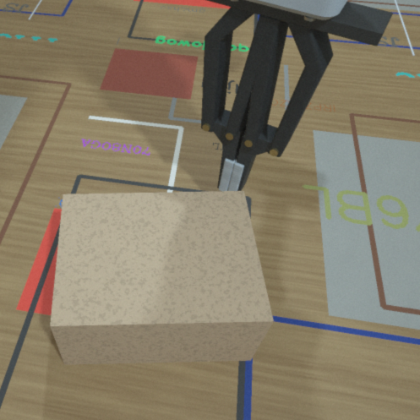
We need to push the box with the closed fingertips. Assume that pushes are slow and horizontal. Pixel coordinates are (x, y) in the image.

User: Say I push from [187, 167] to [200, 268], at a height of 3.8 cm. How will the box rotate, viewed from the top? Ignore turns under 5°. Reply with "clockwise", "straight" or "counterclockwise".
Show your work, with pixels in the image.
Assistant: In the image, it goes mostly down.
The center of mass is at [155, 276]. Projected to the push's height, it's at [156, 264].
The push's line passes right of the center of mass.
Pushing down, right of the center of mass, turns it clockwise.
Answer: clockwise
